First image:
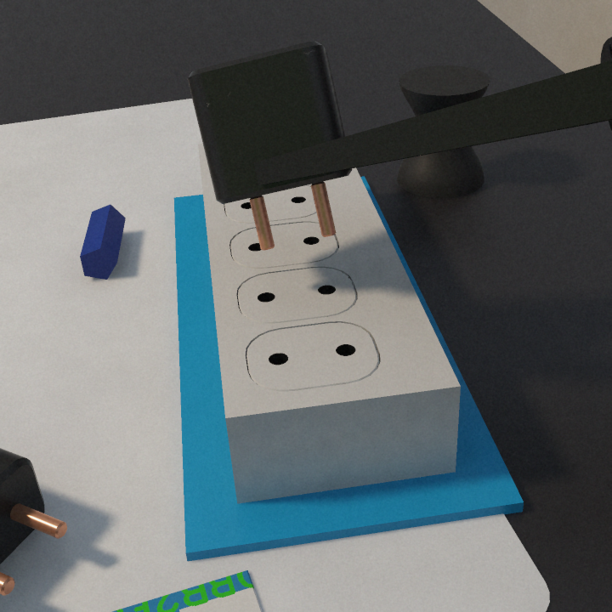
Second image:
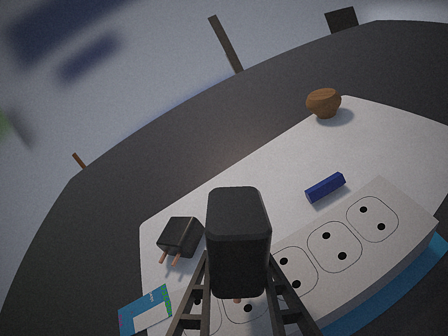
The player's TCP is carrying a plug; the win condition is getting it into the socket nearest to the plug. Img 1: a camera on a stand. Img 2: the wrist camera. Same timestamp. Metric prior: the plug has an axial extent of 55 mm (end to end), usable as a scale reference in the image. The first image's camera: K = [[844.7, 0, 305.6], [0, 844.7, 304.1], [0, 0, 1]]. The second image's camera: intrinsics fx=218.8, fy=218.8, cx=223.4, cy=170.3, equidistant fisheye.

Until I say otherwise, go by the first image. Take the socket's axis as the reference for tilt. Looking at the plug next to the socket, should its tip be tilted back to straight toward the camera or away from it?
Its tip should be tilted back away from the camera.
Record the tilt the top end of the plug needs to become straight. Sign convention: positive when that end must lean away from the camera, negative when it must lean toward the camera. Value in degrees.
-25°
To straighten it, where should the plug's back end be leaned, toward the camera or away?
It should be leaned toward the camera.
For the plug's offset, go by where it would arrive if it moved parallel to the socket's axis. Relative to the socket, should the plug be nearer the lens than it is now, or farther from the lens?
Nearer
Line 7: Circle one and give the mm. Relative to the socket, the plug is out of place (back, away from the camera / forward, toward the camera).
Back, away from the camera, 2.0 mm
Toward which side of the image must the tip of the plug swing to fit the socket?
Left
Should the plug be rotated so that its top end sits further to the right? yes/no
yes
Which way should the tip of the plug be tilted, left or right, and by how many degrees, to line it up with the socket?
Left, 9 degrees
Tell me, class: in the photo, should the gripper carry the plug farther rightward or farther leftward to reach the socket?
It should carry it farther leftward.
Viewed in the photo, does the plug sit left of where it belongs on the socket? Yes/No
No
